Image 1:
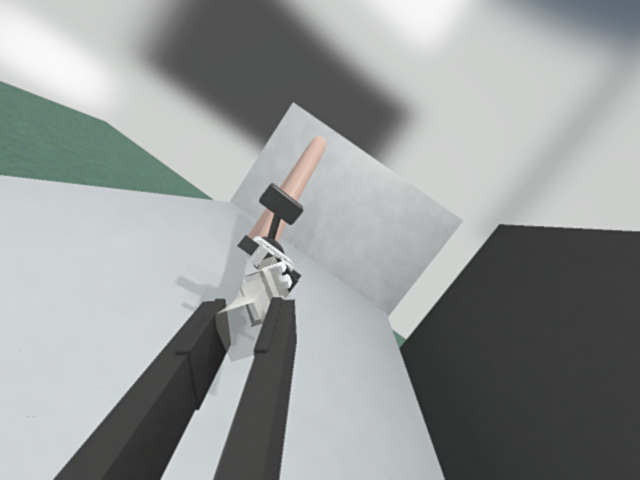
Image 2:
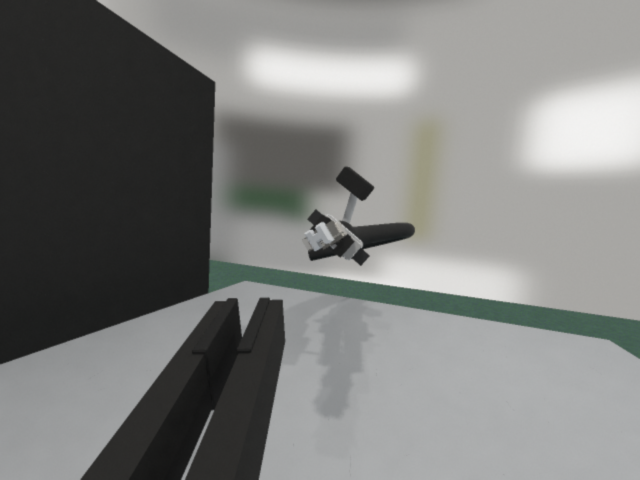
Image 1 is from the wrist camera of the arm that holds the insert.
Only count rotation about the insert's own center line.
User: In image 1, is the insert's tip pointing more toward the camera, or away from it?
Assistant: Away

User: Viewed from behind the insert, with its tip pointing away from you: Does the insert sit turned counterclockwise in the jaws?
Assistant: Yes
